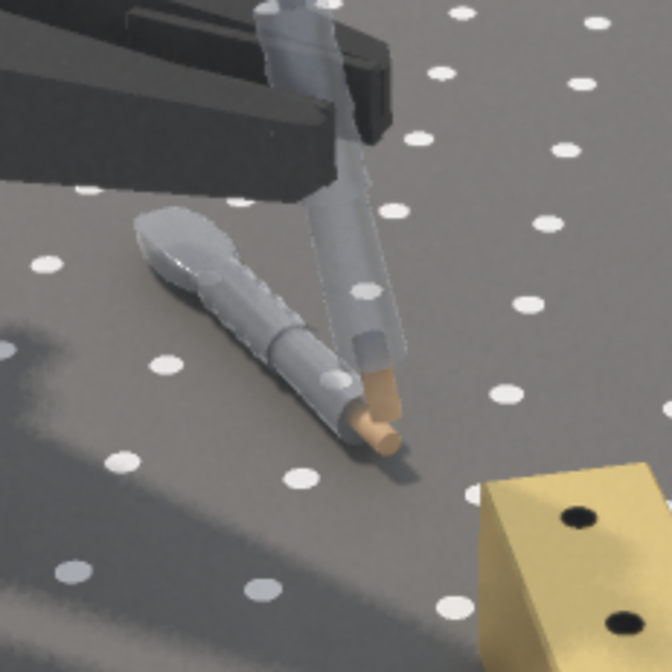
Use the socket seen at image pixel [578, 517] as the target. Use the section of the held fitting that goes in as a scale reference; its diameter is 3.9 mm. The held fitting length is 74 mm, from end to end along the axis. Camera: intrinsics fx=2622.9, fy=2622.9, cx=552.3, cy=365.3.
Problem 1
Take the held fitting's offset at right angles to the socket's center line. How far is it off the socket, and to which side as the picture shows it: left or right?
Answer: 23.2 mm to the left

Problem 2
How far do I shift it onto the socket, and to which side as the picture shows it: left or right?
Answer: 23.2 mm to the right

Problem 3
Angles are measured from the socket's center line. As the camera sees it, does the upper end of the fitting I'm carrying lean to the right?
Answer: No

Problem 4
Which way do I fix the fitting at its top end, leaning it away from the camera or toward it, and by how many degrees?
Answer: Toward the camera, 12°

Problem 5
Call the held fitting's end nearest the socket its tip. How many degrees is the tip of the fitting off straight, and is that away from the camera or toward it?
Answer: 12°, toward the camera

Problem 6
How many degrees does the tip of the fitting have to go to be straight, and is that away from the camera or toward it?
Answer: 12°, away from the camera

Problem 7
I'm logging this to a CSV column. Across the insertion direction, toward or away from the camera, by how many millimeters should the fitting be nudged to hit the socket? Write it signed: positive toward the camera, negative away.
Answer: 5.4

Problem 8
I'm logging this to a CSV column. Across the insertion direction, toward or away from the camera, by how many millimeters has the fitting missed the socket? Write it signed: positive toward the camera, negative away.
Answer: -5.4

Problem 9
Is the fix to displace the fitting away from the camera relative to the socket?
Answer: No
